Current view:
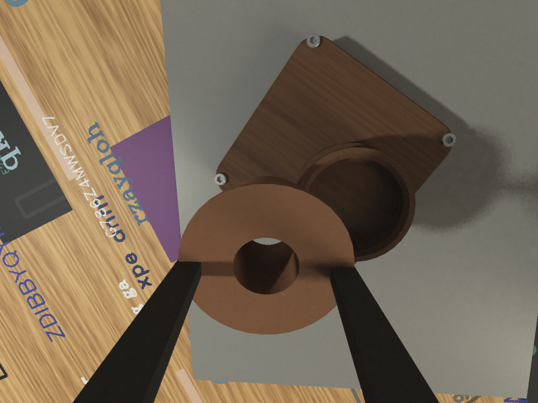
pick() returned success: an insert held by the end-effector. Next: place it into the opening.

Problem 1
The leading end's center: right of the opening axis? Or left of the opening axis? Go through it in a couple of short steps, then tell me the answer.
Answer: Leading end at (267, 222), opening at (354, 206)
Gap along the axis ≈ 15.3 mm
Pushed straight in, it lands at (271, 214)
Its miss has a component of 82.2 px left
Scale that way ≈ 2.31 px/mm
Offset = 82.2 / 2.31 = 35.6 mm
Answer: Left

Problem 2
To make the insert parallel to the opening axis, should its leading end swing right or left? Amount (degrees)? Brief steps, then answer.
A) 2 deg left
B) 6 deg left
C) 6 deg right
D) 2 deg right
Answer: Leading end at (267, 222)
30 mm back along its center line: (266, 265)
If it were straight, that would be at (255, 247)
The difference has a component of 10.0 px right
At about 3.35 px/mm, that's 10.0 / 3.35 = 3.0 mm
Its tail end leans asin(3.0 / 30) = 6° that way, so its leading end points left
Answer: C

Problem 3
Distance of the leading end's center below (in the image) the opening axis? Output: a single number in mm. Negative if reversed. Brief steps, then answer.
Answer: Leading end at (267, 222), opening at (354, 206)
Gap along the axis ≈ 15.3 mm
Pushed straight in, it lands at (271, 214)
Its miss has a component of 9.8 px down in the image
Scale that way ≈ 2.24 px/mm
Offset = 9.8 / 2.24 = 4.4 mm
Answer: 4.4

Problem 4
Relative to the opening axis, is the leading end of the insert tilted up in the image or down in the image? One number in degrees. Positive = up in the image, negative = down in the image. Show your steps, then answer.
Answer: Leading end at (267, 222)
30 mm back along its center line: (266, 265)
If it were straight, that would be at (255, 247)
The difference has a component of 18.6 px down in the image
At about 3.22 px/mm, that's 18.6 / 3.22 = 5.8 mm
Its tail end leans asin(5.8 / 30) = 11° that way, so its leading end points up in the image
Answer: 11
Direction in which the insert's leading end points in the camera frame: [0.01, -0.36, 0.93]
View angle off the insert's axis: 25 deg
